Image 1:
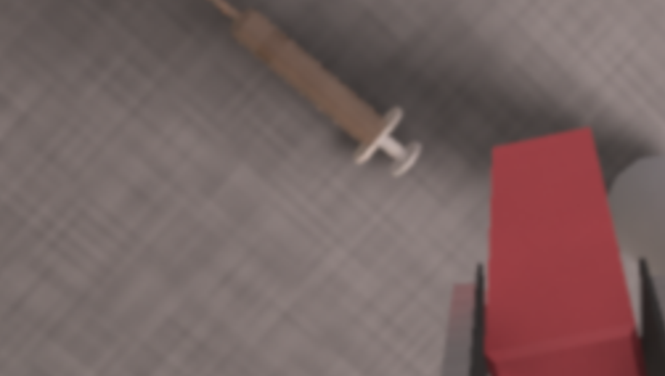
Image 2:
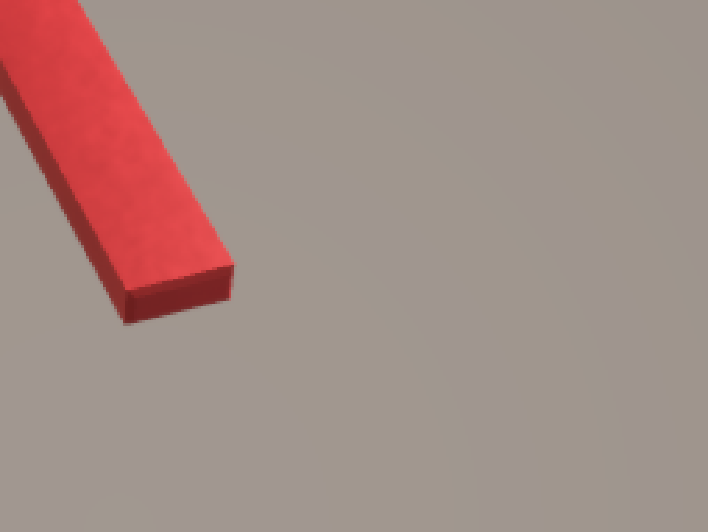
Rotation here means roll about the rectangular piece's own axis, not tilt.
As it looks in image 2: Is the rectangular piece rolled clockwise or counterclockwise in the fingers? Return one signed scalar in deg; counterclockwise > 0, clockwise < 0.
-10

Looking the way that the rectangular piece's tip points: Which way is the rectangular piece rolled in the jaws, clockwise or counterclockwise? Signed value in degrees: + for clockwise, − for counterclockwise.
-10
